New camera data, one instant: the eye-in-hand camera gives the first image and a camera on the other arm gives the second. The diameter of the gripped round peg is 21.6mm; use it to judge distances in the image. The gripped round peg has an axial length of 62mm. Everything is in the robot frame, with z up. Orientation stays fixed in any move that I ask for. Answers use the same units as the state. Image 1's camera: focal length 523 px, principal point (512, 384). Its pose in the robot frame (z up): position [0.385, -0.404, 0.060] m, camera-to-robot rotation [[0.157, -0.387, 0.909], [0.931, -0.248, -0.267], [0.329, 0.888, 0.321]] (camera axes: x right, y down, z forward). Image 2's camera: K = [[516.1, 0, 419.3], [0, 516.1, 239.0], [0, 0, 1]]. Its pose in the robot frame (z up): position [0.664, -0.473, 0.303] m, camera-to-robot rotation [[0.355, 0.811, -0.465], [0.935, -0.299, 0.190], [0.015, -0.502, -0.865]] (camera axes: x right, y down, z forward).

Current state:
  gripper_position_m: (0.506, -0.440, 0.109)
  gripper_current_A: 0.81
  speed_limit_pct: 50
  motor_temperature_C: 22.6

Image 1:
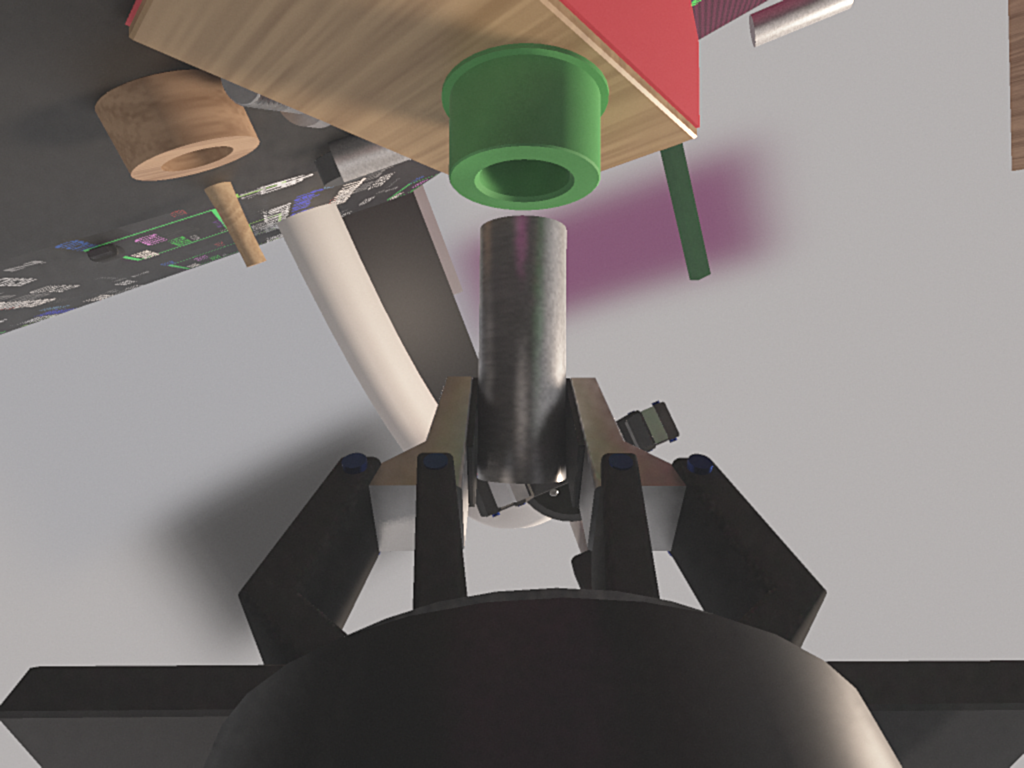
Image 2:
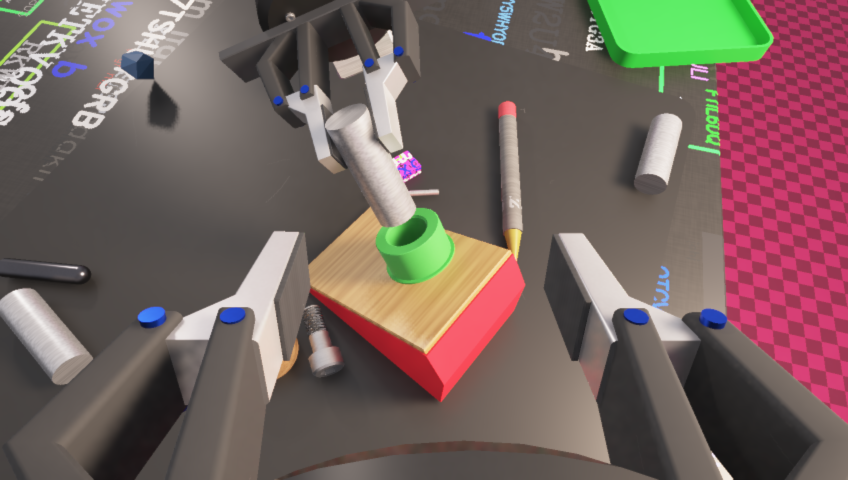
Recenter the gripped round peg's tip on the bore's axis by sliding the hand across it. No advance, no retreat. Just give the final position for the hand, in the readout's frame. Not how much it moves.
(0.506, -0.440, 0.109)
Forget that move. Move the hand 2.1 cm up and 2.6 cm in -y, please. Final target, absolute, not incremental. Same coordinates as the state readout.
(0.506, -0.466, 0.130)
